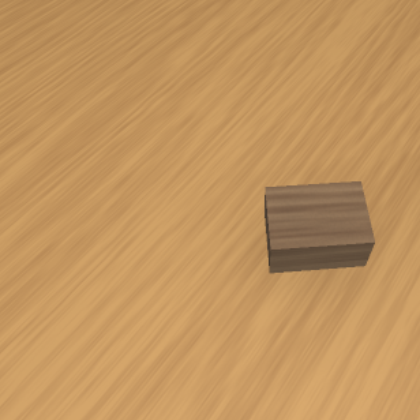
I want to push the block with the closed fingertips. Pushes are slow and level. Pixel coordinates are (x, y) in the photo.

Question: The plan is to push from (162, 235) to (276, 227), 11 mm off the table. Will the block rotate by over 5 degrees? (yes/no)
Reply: no
